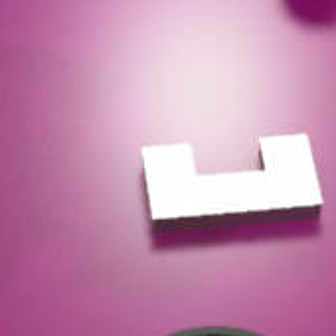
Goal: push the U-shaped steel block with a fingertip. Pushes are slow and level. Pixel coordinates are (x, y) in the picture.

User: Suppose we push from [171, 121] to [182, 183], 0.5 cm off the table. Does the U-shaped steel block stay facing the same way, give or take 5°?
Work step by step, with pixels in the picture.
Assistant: In the picture, it goes mostly down.
The center of mass is at [231, 187].
The push's line passes left of the center of mass.
Pushing down, left of the center of mass, turns it counterclockwise.
Answer: No.
